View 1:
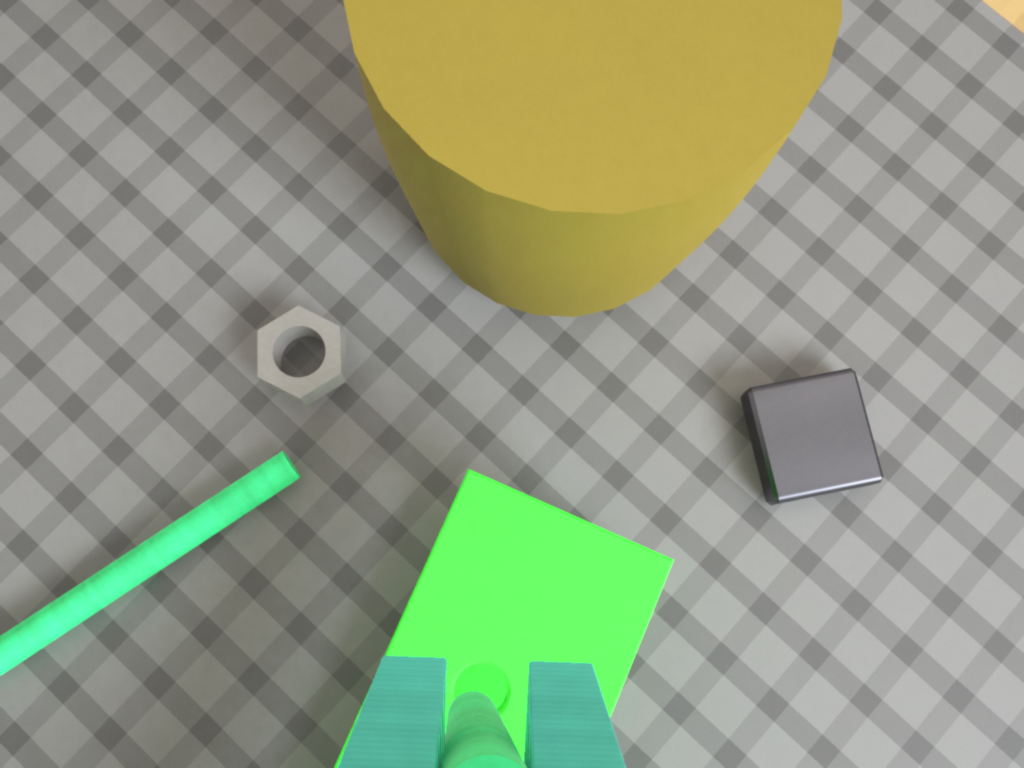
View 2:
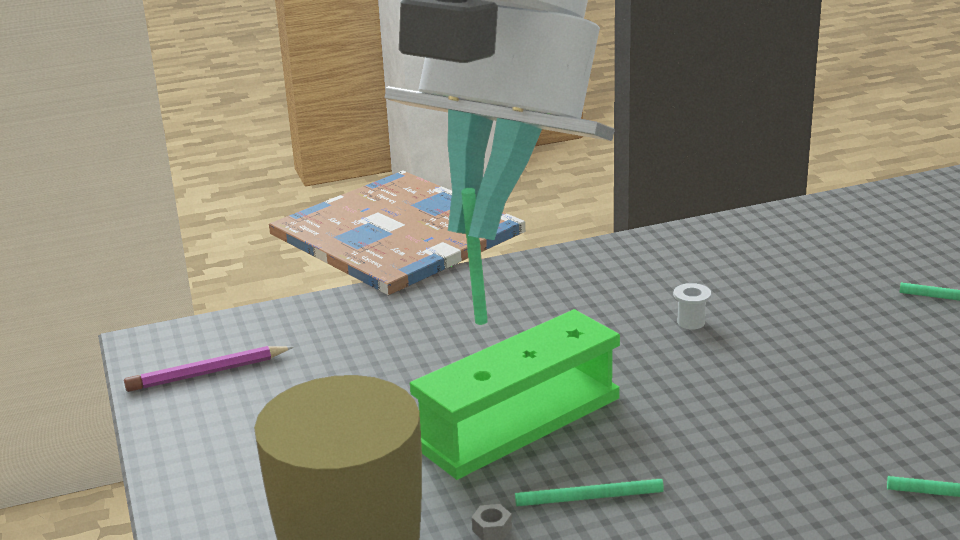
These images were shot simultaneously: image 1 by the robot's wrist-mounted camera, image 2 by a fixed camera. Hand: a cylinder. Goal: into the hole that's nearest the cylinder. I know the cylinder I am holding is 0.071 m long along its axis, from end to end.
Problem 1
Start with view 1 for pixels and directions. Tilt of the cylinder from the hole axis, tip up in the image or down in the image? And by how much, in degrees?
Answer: Down, 2 degrees
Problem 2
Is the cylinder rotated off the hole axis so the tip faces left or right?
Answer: Left
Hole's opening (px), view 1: [480, 691]
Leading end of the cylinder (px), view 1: [472, 716]
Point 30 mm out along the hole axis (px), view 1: [478, 714]
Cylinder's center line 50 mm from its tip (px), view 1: [481, 766]
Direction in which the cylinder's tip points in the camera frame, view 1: [-0.04, 0.23, 0.97]
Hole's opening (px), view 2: [482, 375]
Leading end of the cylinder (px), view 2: [481, 321]
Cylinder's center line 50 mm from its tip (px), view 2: [472, 230]
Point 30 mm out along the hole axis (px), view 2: [479, 323]
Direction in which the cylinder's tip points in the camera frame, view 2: [0.09, 0.87, 0.48]
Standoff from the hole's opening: 31.3 mm
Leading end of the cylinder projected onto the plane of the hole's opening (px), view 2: [483, 375]
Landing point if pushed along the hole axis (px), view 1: [475, 692]
